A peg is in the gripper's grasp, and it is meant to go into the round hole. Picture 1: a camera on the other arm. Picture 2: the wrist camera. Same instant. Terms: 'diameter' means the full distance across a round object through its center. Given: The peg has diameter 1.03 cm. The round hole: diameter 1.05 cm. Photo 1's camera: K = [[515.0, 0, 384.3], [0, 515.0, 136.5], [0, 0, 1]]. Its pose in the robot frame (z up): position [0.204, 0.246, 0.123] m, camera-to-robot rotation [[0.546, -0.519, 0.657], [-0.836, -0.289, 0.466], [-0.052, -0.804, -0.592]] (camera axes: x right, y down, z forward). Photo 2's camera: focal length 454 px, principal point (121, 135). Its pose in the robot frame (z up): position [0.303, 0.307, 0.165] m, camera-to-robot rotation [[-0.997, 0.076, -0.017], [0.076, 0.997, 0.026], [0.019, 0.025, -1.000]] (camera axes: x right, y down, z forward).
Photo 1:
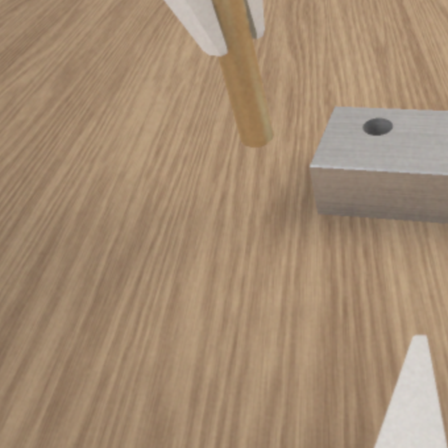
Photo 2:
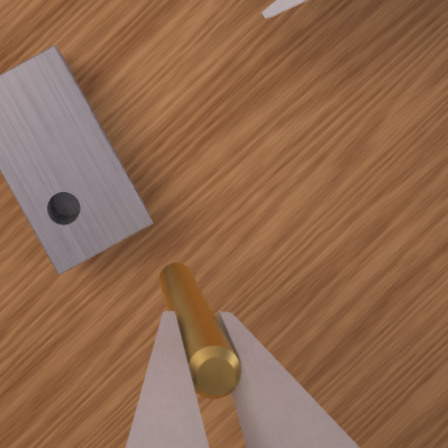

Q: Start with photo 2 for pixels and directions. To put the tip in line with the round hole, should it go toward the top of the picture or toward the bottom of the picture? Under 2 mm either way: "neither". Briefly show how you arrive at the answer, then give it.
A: Tip at (175, 277), round hole at (63, 208)
Gap along the axis ≈ 7.3 mm
Pushed straight in, it lands at (172, 270)
Its miss has a component of 62.2 px toward the bottom of the picture
Scale that way ≈ 3.11 px/mm
Offset = 62.2 / 3.11 = 20.0 mm
Final answer: Up
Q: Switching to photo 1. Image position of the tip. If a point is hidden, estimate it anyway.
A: (258, 140)
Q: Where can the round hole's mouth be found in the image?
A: (377, 126)
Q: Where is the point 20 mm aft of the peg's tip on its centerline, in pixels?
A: (244, 85)
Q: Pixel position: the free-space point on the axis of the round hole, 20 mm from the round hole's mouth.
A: (374, 75)
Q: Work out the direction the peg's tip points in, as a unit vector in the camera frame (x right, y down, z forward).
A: [0.05, 0.80, 0.59]
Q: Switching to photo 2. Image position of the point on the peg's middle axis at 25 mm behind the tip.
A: (189, 311)
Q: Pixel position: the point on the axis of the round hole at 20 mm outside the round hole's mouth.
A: (55, 222)
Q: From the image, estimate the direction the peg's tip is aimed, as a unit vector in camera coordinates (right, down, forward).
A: [-0.02, -0.02, 1.00]
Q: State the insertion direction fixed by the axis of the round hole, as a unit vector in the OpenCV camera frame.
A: [-0.02, -0.02, 1.00]
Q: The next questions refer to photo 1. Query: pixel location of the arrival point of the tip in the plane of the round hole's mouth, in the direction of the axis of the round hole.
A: (262, 158)
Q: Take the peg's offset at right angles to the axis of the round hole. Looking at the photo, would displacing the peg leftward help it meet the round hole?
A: No
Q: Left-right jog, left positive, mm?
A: -39.2 mm
